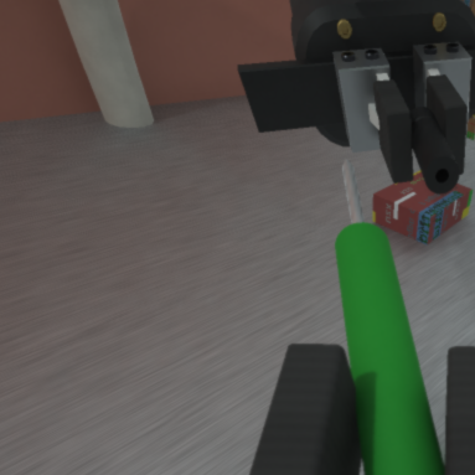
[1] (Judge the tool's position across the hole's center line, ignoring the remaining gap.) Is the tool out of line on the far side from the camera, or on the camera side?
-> On the camera side, 16.5 mm.

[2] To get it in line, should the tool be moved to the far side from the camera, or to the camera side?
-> To the far side from the camera, 16.5 mm.

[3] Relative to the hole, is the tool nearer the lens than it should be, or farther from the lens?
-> Nearer

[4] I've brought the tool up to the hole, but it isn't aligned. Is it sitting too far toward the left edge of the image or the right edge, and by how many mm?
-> The left edge, 23.3 mm

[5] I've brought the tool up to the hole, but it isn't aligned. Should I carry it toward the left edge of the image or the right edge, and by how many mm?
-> The right edge, 23.3 mm
